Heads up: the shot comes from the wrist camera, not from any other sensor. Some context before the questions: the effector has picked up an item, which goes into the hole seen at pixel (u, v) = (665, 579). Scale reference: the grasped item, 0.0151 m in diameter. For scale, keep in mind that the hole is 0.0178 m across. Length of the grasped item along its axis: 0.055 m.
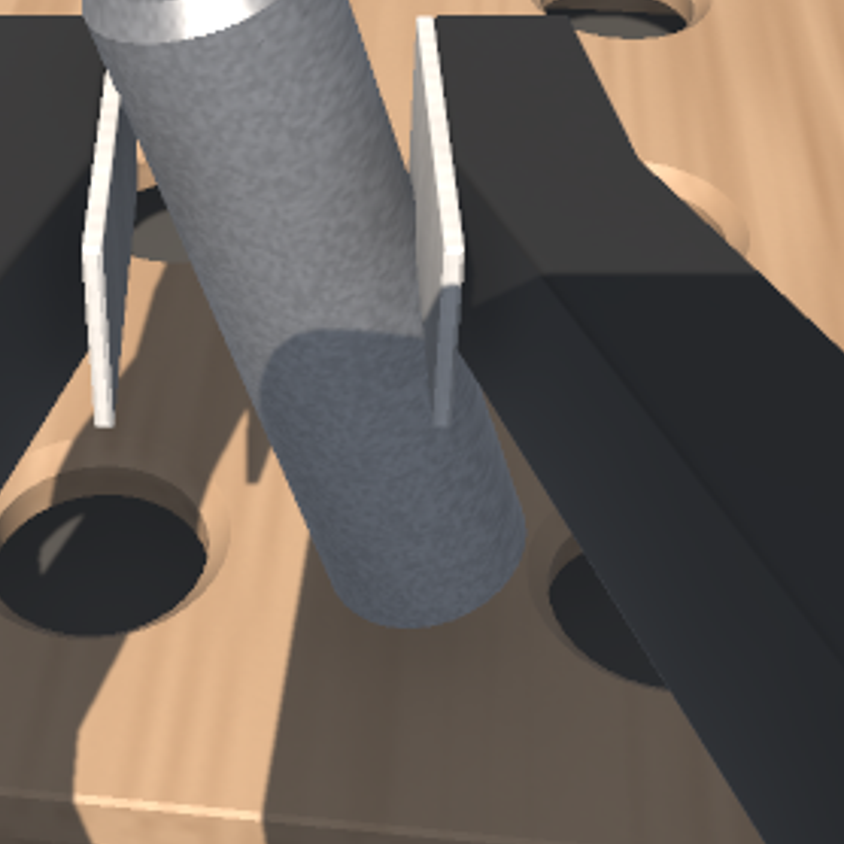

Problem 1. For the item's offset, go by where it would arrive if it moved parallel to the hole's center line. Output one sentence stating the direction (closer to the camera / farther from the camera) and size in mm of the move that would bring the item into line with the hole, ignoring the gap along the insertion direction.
Move it 6.6 mm farther from the camera.

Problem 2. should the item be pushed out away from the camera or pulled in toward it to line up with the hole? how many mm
pushed out away from the camera, 6.6 mm

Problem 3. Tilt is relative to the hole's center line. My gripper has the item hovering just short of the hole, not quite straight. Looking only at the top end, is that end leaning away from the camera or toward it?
Toward the camera.

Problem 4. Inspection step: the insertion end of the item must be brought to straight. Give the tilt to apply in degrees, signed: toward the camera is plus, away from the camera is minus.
4.2°

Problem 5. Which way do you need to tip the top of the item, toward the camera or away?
away

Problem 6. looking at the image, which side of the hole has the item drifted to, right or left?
left

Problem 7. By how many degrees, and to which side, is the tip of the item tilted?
16.9° to the right

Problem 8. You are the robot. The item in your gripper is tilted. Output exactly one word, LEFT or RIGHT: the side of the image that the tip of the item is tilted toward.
RIGHT
